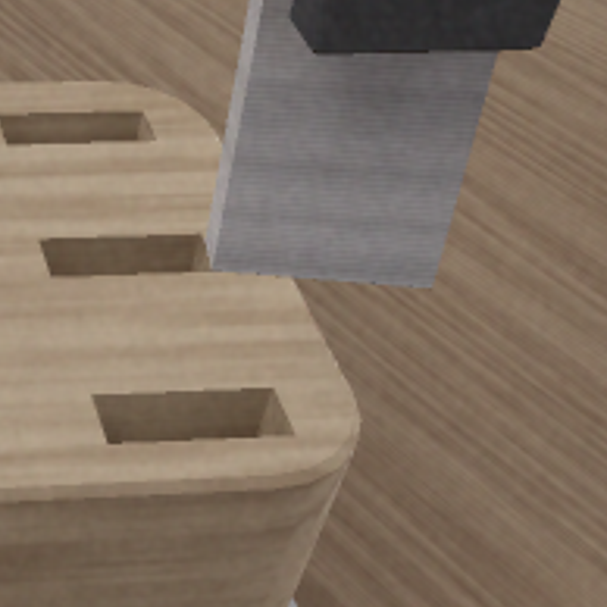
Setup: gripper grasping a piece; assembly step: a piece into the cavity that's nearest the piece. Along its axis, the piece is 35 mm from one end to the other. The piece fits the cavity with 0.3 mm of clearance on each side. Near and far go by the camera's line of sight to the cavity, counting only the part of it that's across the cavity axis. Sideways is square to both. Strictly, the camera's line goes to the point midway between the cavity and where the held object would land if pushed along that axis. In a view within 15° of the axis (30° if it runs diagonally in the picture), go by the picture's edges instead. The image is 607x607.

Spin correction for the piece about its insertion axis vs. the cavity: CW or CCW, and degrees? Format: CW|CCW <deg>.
CCW 13.8
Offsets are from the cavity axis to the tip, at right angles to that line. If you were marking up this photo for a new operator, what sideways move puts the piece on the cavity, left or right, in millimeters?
Left, 6 mm
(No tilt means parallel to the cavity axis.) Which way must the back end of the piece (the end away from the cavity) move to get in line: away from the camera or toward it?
Toward it
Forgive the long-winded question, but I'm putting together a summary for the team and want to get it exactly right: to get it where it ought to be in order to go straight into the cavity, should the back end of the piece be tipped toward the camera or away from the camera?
Toward
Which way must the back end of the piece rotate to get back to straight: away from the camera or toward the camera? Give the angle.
Toward the camera, 11.7°
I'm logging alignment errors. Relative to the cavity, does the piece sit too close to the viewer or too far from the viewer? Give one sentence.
It sits too close to the viewer.
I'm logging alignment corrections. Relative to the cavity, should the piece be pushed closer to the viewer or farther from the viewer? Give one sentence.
It should be pushed farther from the viewer.
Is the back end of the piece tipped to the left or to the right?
left
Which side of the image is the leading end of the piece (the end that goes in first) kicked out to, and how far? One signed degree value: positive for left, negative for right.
-5.3°
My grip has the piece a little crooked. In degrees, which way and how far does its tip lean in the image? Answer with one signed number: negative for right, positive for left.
-5.3°
